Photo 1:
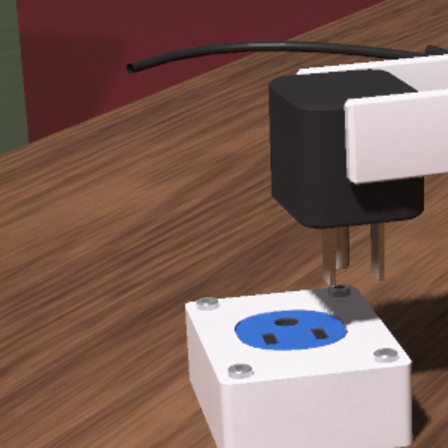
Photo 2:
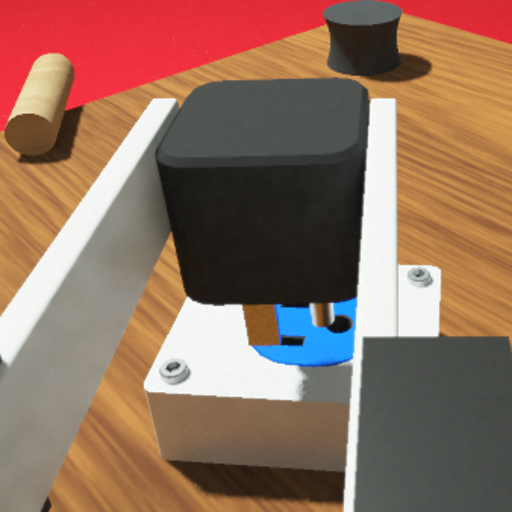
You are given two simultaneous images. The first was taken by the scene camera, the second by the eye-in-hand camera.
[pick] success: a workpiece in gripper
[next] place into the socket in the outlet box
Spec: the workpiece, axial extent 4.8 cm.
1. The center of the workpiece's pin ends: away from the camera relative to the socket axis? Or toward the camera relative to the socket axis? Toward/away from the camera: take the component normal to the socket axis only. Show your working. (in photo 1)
Photo 1: tip at (347, 273), socket at (290, 329)
Photo 2: tip at (294, 321), socket at (314, 322)
Let g be the gap along the axis, d the offset away from photo 1's camera, and s the offset to the right in photo 1
s ≈ 14.7 mm
In photo 1 it looks 13.4 mm out along the axis: 0.94 g + 0.34 d - 0.01 s = 13.4
In photo 2 it looks -4.0 mm across the axis (right is positive): 0.91 d - 0.42 s = -4.0
Solving: g = 13.5 mm, d = 2.4 mm
Answer: away
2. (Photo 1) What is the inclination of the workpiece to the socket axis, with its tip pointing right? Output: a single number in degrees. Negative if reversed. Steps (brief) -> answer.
Tip at (347, 273)
30 mm back along its center line: (346, 158)
If it were straight, that would be at (344, 158)
The difference has a component of 1.9 px right
At about 4.06 px/mm, that's 1.9 / 4.06 = 0.5 mm
Its top leans asin(0.5 / 30) = 1° that way, so its tip points left
Answer: -1
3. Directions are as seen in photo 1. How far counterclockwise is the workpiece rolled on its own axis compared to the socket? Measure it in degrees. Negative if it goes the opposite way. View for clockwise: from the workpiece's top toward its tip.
+5
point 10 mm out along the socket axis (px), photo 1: (289, 291)
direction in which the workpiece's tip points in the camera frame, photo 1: [0.01, 0.93, 0.36]
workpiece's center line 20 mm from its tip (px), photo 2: (284, 243)
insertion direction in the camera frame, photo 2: [0.01, 0.88, 0.48]
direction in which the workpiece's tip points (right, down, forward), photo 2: [0.03, 0.87, 0.49]
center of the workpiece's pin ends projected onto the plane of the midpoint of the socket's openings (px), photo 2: (299, 369)
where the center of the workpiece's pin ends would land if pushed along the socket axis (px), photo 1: (348, 324)
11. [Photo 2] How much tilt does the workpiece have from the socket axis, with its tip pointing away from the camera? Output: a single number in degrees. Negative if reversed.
0
